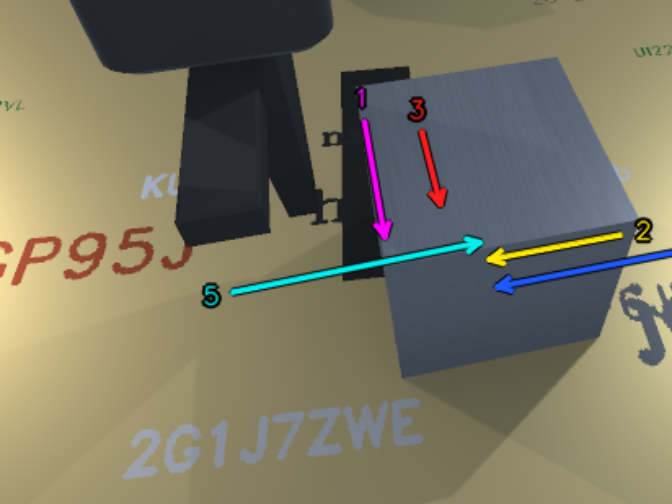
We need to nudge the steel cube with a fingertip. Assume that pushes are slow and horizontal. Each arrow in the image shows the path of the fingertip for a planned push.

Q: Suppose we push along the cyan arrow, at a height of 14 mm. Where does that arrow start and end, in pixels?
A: From (232, 292) to (480, 242)

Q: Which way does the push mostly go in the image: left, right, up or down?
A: right

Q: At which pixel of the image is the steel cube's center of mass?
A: (480, 215)

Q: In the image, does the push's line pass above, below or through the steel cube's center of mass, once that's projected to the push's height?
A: Through it

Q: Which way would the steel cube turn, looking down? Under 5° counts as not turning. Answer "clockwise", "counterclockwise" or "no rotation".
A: no rotation
